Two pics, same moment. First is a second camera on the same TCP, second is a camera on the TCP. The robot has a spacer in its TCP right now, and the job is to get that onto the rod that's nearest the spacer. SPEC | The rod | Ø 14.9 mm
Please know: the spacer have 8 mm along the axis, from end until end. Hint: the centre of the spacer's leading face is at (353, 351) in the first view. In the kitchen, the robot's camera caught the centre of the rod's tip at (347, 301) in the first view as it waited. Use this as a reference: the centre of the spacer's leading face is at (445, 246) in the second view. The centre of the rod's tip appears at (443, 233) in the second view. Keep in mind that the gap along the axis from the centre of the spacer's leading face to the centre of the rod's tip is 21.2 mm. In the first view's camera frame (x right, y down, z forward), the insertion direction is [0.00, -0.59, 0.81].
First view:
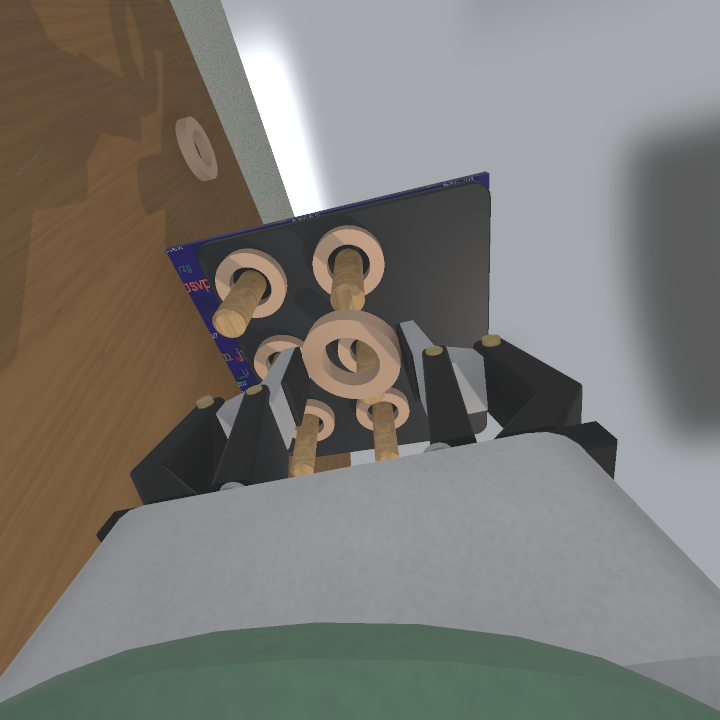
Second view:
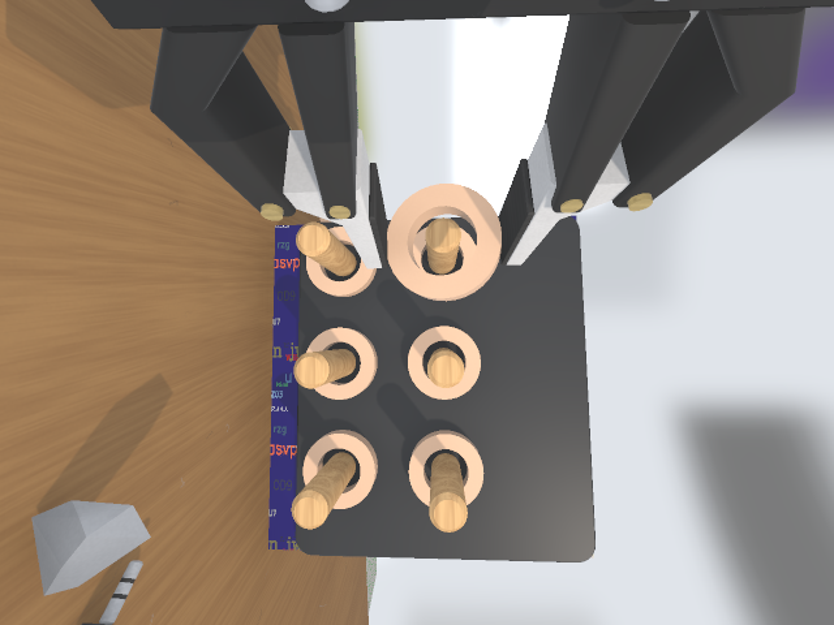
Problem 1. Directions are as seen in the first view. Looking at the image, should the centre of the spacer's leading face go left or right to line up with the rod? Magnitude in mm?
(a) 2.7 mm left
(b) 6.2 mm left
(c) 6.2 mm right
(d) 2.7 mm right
a
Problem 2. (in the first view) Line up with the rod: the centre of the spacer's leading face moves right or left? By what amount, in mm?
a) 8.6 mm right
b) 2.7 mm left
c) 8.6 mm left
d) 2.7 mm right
b
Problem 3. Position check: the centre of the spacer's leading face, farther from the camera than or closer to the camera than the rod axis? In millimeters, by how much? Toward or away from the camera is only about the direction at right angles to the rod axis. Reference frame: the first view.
farther, 10.9 mm
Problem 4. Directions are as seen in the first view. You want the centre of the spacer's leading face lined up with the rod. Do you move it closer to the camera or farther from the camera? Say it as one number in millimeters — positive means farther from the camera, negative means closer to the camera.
-10.9
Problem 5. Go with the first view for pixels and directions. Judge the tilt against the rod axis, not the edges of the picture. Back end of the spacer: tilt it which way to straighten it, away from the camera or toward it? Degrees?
Toward the camera, 2°
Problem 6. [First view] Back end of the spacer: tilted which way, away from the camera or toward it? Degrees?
Away from the camera, 2°
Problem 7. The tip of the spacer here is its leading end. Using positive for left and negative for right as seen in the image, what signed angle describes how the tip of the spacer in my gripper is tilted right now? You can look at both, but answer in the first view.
-10°
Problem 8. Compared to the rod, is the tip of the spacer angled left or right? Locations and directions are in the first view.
Right.
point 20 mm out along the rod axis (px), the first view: (346, 325)
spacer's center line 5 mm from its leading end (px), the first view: (351, 358)
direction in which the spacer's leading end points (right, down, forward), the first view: [0.17, -0.61, 0.77]
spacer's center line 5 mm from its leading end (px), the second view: (442, 242)
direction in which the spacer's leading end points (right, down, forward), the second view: [0.23, 0.07, 0.97]
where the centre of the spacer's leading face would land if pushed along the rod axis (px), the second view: (444, 260)
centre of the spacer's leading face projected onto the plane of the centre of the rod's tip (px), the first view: (353, 324)
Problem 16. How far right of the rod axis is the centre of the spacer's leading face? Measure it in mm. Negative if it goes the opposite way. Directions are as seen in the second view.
1.0
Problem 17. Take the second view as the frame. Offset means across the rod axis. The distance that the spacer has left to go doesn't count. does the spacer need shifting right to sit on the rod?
no
